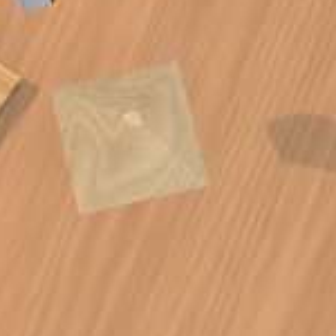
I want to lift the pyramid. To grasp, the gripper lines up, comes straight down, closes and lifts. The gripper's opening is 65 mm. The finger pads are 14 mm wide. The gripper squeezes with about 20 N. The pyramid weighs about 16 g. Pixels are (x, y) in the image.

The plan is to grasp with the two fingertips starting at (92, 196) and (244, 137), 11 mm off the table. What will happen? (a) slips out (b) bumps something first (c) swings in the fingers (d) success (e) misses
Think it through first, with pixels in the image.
Way in: clear.
The fingers overlap it by 5 mm from their tips.
They meet a corner or a slope.
That's too steep for friction to hold.
Answer: a
